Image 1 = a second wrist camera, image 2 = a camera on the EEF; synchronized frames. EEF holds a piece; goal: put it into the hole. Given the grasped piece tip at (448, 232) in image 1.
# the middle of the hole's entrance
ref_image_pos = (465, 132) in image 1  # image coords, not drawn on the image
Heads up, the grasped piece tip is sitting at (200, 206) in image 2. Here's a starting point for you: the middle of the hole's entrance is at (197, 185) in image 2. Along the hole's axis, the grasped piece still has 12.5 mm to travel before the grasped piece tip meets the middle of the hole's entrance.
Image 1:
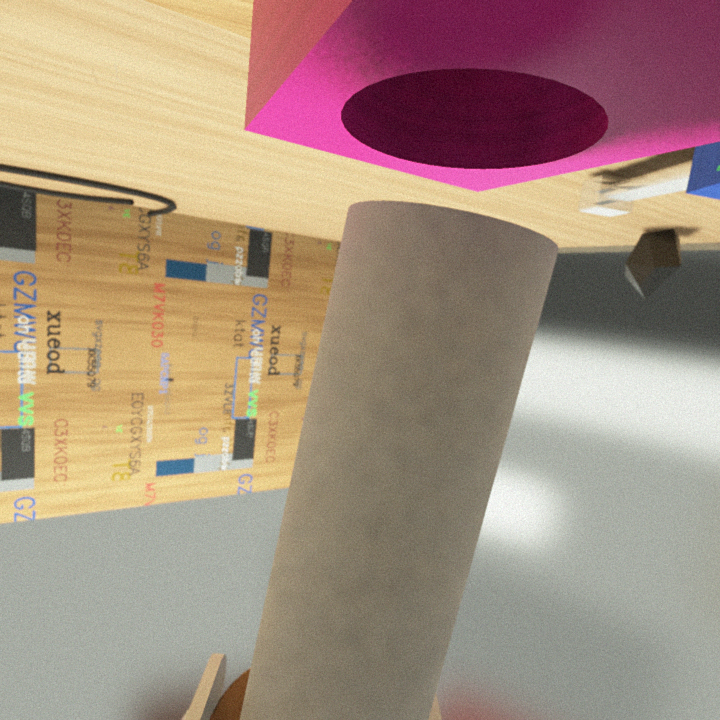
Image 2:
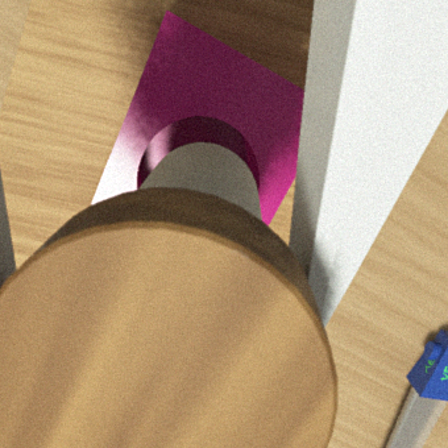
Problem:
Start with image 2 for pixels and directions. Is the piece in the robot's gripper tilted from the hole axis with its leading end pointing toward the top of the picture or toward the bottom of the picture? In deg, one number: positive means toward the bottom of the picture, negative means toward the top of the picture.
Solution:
0.8
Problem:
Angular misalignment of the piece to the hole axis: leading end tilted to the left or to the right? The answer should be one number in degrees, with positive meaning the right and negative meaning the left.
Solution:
6.1
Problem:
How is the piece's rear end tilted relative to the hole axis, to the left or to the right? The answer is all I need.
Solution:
left
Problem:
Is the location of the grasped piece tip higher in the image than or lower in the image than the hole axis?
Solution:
lower
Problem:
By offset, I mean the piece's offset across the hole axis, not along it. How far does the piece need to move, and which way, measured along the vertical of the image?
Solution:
2.5 mm toward the top
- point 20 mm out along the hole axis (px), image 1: (444, 285)
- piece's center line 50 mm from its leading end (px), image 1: (370, 555)
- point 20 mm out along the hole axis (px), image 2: (201, 202)
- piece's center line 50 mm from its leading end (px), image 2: (185, 266)
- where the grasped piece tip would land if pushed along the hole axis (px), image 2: (198, 195)
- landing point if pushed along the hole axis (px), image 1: (462, 138)
